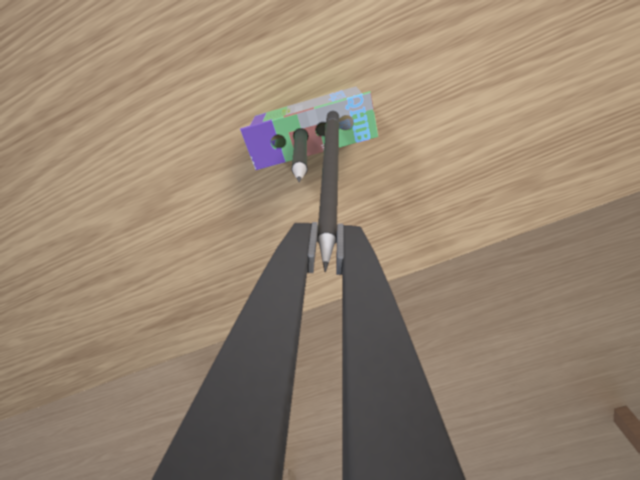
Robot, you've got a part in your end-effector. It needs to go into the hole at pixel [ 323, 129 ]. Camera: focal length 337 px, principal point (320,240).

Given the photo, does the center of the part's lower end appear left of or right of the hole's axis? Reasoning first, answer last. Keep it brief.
Leading end at (332,116), hole at (323,129)
Gap along the axis ≈ 7.9 mm
Pushed straight in, it lands at (331,113)
Its miss has a component of 8.6 px right
Scale that way ≈ 1.7 px/mm
Offset = 8.6 / 1.7 = 5.1 mm
=> Right
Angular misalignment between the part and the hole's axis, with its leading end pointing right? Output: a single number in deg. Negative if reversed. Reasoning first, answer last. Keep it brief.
Leading end at (332,116)
50 mm back along its center line: (330,166)
If it were straight, that would be at (341,141)
The difference has a component of 9.7 px left
At about 2.24 px/mm, that's 9.7 / 2.24 = 4.3 mm
Its tail end leans asin(4.3 / 50) = 5° that way, so its leading end points right
=> 5
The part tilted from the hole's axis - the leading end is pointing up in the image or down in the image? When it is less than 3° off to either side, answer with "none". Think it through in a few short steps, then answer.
Leading end at (332,116)
50 mm back along its center line: (330,166)
If it were straight, that would be at (341,141)
The difference has a component of 25.3 px down in the image
At about 2.21 px/mm, that's 25.3 / 2.21 = 11.4 mm
Its tail end leans asin(11.4 / 50) = 13° that way, so its leading end points up in the image
=> Up
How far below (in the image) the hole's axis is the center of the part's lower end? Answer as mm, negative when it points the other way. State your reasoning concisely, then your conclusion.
Leading end at (332,116), hole at (323,129)
Gap along the axis ≈ 7.9 mm
Pushed straight in, it lands at (331,113)
Its miss has a component of 16.6 px up in the image
Scale that way ≈ 1.76 px/mm
Offset = 16.6 / 1.76 = 9.4 mm
=> -9.4
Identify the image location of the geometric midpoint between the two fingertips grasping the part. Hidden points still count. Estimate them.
(327,230)
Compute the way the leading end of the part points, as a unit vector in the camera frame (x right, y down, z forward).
[0.05, -0.71, 0.70]
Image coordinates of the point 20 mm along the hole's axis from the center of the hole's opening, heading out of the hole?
(324,139)
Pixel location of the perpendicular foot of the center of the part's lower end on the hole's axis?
(323,133)
